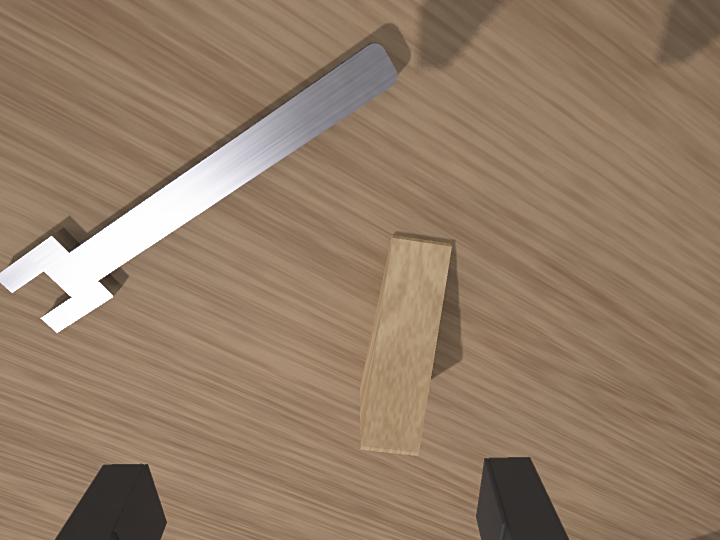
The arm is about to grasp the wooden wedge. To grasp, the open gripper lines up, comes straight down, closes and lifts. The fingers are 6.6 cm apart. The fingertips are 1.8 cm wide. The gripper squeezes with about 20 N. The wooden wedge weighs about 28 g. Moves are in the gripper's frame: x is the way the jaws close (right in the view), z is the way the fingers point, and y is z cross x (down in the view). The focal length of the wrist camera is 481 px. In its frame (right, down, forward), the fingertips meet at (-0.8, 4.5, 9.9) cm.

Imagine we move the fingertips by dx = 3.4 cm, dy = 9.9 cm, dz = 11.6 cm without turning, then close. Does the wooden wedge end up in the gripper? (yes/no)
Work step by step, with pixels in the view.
Open fingertips: (348, 422) and (476, 420)
Their height above the table: 0.4 cm
Way in: clear.
Between the pads: nothing. They close 0.6 cm to the side of it.
Answer: no

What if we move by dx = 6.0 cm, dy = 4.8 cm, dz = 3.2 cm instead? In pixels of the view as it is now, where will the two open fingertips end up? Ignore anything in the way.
(420, 504) and (634, 500)

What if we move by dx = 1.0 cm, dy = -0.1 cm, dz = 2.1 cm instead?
(230, 414) and (501, 409)

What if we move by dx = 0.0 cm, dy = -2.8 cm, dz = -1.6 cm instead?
(78, 465) and (521, 457)
